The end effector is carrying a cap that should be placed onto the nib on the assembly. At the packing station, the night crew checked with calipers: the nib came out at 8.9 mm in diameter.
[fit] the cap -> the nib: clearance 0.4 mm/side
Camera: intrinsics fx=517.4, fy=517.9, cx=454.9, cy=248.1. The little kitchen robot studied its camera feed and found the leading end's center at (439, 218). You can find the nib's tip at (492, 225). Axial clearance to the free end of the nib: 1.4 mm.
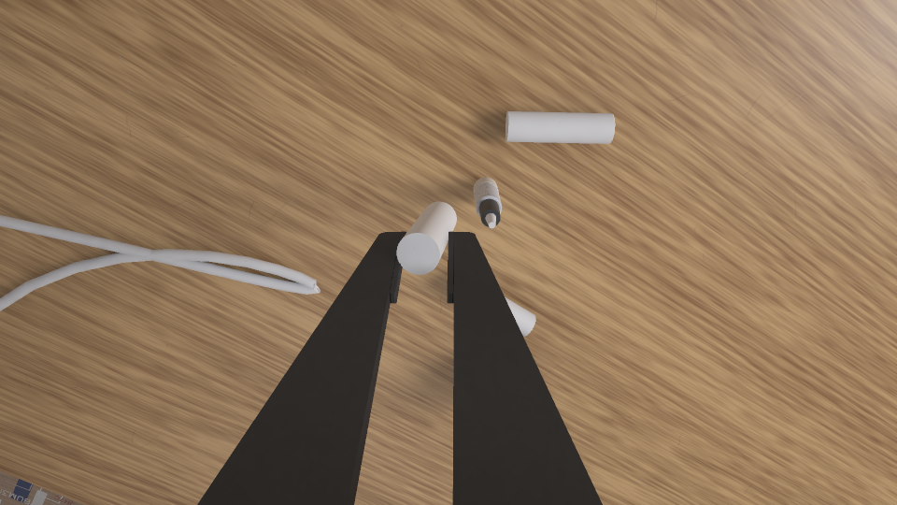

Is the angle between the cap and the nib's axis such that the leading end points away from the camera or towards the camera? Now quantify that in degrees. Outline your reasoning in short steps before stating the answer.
Leading end at (439, 218)
30 mm back along its center line: (427, 239)
If it were straight, that would be at (437, 248)
The difference has a component of 9.5 px towards the camera
At about 2.74 px/mm, that's 9.5 / 2.74 = 3.5 mm
Its back end leans asin(3.5 / 30) = 7° that way, so its leading end points away from the camera
=> away, 7 degrees
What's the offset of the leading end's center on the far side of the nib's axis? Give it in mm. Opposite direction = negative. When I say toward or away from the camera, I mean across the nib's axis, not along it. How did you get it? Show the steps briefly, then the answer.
Leading end at (439, 218), nib at (492, 225)
Gap along the axis ≈ 1.4 mm
Pushed straight on, it lands at (439, 217)
Its miss has a component of 11.2 px towards the camera
Scale that way ≈ 2.38 px/mm
Offset = 11.2 / 2.38 = 4.7 mm
=> -4.7
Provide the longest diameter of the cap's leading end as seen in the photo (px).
34 px
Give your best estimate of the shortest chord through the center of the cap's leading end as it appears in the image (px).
33 px
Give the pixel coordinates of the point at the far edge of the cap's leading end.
(440, 234)
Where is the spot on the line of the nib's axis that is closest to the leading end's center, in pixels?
(492, 226)
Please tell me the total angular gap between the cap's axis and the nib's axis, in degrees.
9 degrees
